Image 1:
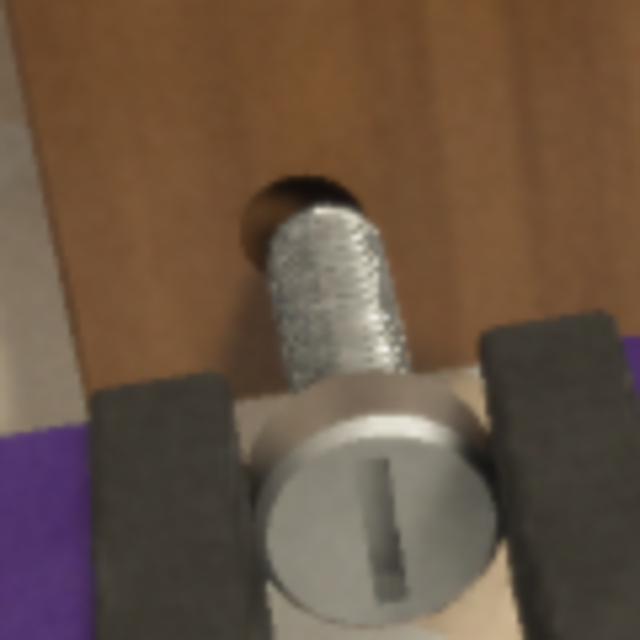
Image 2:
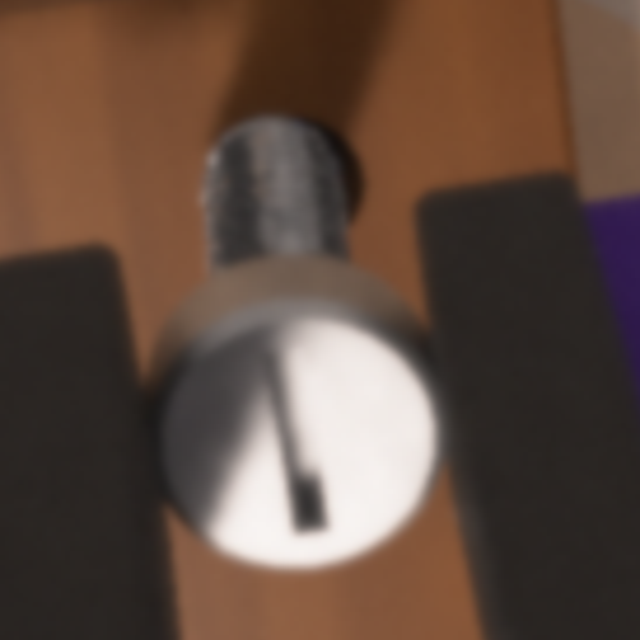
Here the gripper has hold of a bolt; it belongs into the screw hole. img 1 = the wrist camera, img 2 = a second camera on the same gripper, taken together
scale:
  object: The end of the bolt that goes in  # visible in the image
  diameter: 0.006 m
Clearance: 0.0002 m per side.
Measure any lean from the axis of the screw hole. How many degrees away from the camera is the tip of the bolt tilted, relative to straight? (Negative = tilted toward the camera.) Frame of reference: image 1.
2°
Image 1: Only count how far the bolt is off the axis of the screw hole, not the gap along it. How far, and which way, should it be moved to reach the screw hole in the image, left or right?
0.9 mm left
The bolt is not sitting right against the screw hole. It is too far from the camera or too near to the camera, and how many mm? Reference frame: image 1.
Too far from the camera, by 0.9 mm.
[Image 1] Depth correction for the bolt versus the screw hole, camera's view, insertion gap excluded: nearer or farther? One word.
nearer
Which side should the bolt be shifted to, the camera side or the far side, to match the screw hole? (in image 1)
The camera side, 0.9 mm.
